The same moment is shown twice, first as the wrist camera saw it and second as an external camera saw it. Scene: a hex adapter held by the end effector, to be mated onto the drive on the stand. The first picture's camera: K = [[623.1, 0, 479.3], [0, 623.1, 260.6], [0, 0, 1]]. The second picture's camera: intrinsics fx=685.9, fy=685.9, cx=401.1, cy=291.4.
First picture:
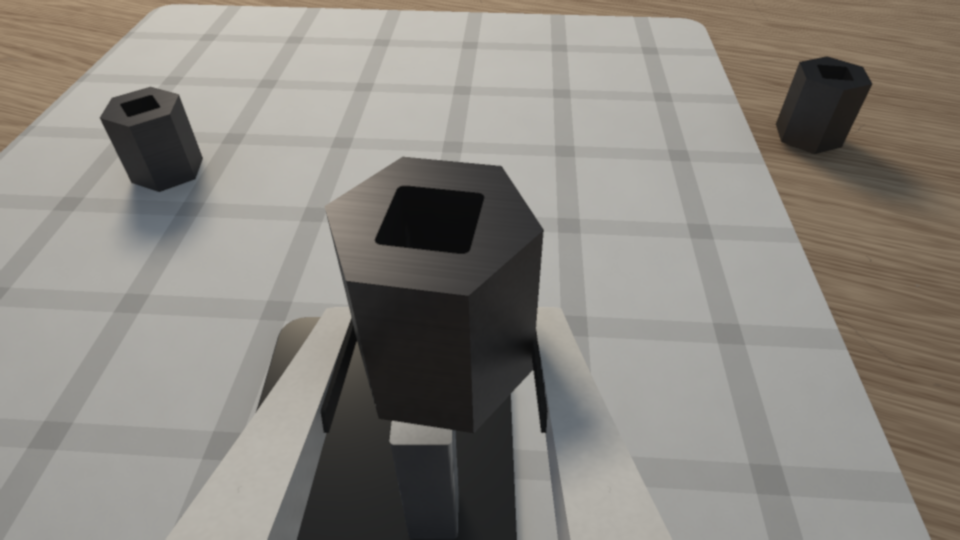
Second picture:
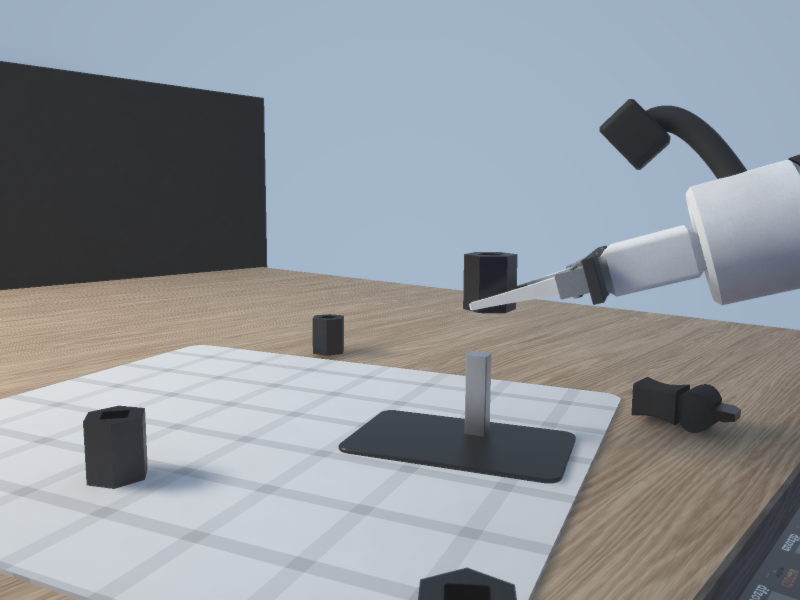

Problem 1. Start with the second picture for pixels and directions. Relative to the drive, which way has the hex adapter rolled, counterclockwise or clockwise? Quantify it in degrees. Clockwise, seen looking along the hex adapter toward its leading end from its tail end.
10° clockwise
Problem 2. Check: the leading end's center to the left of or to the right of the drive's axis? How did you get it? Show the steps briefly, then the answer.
Leading end at [489, 309], drive at [478, 353]
Gap along the axis ≈ 26.1 mm
Pushed straight on, it lands at [488, 352]
Its miss has a component of 9.5 px right
Scale that way ≈ 1.69 px/mm
Offset = 9.5 / 1.69 = 5.6 mm
=> Right
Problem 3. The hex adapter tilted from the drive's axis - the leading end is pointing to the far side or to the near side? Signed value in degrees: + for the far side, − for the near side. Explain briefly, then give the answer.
If it were straight, the hex adapter would be seen about 81° from end-on
It's seen about 80° from end-on
Its tail end leans 81 - 80 = 1° to the near side, so its leading end points to the far side
=> 1
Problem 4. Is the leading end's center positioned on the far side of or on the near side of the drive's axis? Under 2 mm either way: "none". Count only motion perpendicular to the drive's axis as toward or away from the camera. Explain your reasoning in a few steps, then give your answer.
The second picture: leading end at [489, 309], drive at [478, 353]
The first picture: leading end at [444, 359], drive at [422, 416]
Let g be the gap along the axis, d the offset away from the second picture's camera, and s the offset to the right in the second picture
s ≈ 5.6 mm
In the second picture it looks 26.5 mm out along the axis: 0.97 g + 0.22 d = 26.5
In the first picture it looks 4.9 mm across the axis (right is positive): 1.0 d + 0.06 s = 4.9
Solving: g = 26.3 mm, d = 4.6 mm
=> Far side
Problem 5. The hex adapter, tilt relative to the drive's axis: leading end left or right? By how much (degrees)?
0°
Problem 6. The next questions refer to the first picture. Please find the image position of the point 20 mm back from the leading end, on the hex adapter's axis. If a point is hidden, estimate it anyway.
[437, 280]
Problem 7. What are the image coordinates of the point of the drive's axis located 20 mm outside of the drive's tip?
[415, 359]
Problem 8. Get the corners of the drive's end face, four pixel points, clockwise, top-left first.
[395, 391], [453, 391], [451, 444], [389, 444]
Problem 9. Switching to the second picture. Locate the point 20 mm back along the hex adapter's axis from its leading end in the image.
[490, 275]
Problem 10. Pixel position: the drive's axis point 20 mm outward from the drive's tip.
[479, 320]
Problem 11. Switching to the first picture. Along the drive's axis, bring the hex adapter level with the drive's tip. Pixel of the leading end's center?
[449, 435]
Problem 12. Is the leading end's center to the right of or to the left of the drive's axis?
Right
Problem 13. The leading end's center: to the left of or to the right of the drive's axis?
Right
